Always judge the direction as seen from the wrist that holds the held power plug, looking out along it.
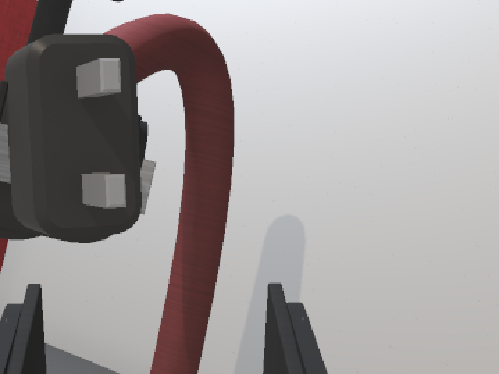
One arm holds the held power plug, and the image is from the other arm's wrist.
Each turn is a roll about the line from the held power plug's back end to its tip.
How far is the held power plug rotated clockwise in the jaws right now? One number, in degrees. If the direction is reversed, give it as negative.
16

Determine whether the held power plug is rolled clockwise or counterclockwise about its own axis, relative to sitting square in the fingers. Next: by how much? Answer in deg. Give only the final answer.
Clockwise, 16°
